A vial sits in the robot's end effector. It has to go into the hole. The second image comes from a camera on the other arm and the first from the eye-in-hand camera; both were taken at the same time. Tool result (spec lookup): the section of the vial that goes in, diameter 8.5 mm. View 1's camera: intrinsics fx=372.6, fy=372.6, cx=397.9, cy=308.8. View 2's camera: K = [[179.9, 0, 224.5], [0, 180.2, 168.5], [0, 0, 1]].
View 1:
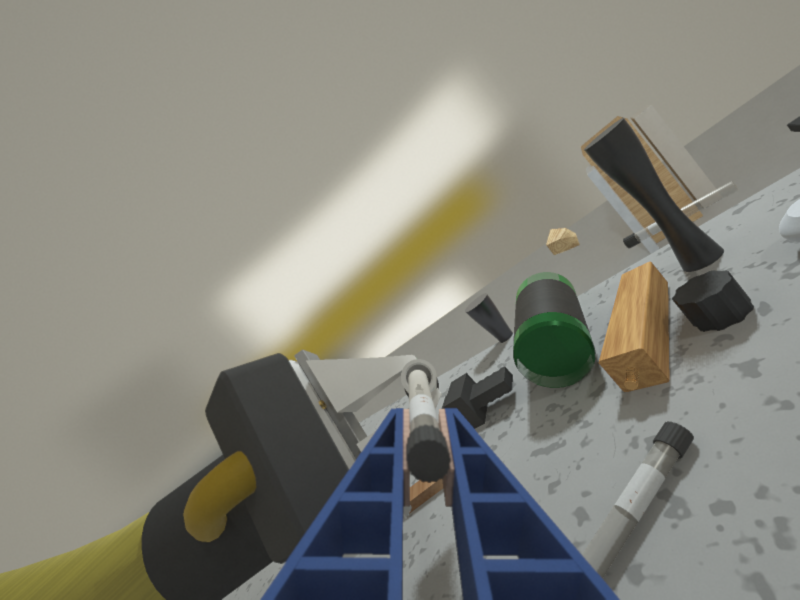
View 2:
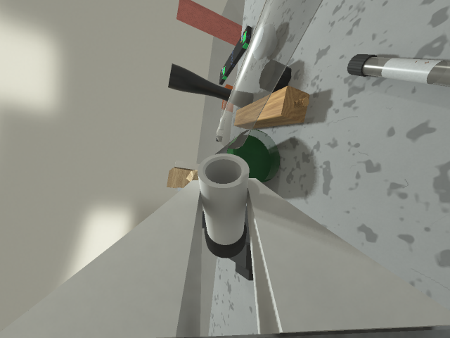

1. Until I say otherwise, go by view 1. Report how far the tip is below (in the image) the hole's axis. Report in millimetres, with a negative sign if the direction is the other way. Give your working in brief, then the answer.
Tip at (417, 378), hole at (418, 376)
Gap along the axis ≈ 12.5 mm
Pushed straight in, it lands at (418, 382)
Its miss has a component of 5.1 px down in the image
Scale that way ≈ 2.08 px/mm
Offset = 5.1 / 2.08 = 2.5 mm
Answer: 2.5
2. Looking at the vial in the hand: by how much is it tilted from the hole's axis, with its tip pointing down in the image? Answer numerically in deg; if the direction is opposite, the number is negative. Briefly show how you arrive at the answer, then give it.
Tip at (417, 378)
50 mm back along its center line: (422, 416)
If it were straight, that would be at (410, 359)
The difference has a component of 56.0 px down in the image
At about 3.15 px/mm, that's 56.0 / 3.15 = 17.8 mm
Its back end leans asin(17.8 / 50) = 21° that way, so its tip points up in the image
Answer: -21
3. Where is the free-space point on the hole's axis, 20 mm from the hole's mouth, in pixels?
(416, 370)
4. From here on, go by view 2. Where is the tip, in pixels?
(229, 139)
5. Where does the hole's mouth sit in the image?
(223, 168)
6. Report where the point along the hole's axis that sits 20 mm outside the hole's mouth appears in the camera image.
(221, 112)
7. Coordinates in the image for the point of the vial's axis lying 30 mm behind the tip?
(289, 8)
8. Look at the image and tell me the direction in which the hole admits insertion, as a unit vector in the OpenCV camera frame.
[0.02, 0.75, 0.67]
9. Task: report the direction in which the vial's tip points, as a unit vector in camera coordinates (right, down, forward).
[-0.32, 0.61, 0.73]
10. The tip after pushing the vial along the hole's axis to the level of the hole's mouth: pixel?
(229, 171)
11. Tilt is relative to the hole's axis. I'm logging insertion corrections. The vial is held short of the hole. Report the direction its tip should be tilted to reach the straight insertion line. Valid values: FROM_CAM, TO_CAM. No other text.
TO_CAM
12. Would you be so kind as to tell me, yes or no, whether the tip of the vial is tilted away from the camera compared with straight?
Yes
